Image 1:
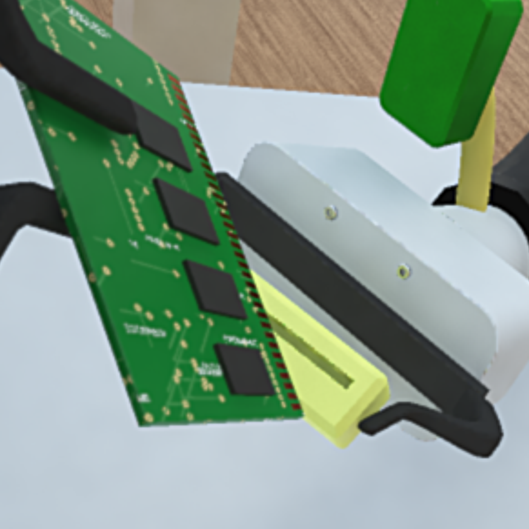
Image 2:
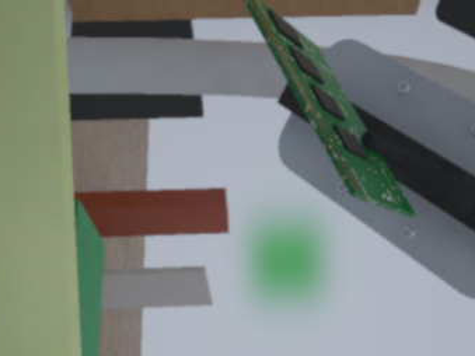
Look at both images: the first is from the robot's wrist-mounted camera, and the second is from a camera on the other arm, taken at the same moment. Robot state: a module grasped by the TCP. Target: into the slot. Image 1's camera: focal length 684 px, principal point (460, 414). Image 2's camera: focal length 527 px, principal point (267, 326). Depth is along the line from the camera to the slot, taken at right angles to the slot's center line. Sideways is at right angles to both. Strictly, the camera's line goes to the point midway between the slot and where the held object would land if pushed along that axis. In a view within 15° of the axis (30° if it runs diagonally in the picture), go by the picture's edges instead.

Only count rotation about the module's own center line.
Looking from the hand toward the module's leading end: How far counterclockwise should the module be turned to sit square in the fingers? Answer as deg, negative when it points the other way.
-23

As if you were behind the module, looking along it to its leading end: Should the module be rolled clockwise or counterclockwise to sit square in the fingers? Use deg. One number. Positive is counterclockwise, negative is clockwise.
-23
